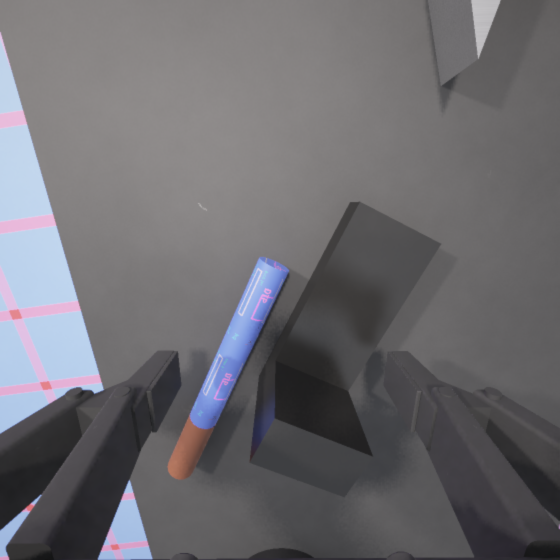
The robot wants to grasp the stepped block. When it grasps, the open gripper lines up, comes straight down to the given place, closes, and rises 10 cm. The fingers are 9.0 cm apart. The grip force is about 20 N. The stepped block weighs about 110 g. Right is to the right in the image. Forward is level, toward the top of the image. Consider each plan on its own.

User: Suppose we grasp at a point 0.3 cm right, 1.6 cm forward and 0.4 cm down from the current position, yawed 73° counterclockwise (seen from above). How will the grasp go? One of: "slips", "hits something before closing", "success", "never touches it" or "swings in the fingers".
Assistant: hits something before closing

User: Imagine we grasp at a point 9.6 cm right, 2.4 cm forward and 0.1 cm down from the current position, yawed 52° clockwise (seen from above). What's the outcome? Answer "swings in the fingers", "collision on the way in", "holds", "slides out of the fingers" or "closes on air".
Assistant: closes on air

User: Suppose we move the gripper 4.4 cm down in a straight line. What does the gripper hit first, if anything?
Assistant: The stepped block
